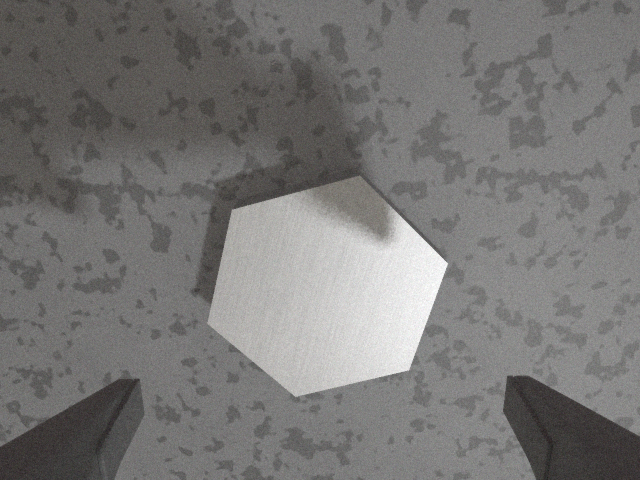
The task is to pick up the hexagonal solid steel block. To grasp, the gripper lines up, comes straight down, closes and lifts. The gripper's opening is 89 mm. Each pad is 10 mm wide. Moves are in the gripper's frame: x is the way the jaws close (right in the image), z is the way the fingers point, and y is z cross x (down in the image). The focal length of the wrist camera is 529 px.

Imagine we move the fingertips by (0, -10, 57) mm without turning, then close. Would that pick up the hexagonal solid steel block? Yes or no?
Yes

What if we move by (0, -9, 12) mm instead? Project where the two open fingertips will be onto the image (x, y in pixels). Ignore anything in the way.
(152, 338) and (493, 335)
